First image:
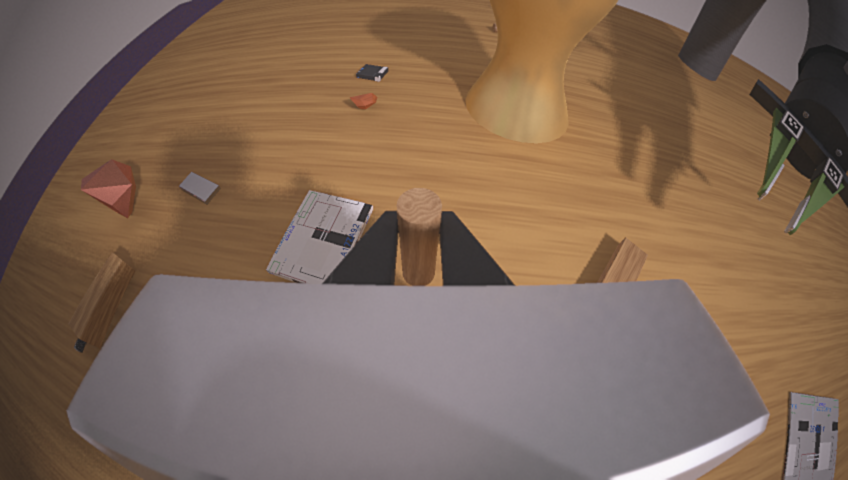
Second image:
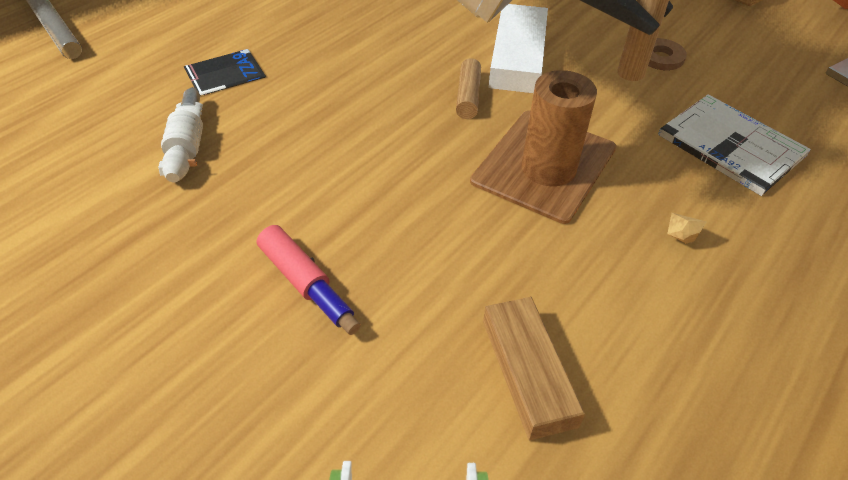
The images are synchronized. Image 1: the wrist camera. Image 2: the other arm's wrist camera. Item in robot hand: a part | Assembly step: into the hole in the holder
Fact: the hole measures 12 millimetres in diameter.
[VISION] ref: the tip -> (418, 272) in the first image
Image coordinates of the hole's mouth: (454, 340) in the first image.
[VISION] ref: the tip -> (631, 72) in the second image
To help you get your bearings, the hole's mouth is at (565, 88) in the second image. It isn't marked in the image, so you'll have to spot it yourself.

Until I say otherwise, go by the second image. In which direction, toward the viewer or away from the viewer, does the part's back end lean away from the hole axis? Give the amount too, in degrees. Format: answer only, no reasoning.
0°
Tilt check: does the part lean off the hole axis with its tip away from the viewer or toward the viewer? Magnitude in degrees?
0°
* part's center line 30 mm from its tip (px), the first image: (419, 224)
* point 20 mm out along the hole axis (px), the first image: (461, 323)
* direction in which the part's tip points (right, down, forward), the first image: [-0.03, 0.52, 0.85]
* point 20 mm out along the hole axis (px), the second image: (574, 47)
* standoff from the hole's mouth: 9.1 mm
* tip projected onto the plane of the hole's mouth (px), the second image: (625, 90)
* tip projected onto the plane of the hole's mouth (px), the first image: (418, 282)
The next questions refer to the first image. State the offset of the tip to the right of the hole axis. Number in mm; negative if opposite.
-15.9
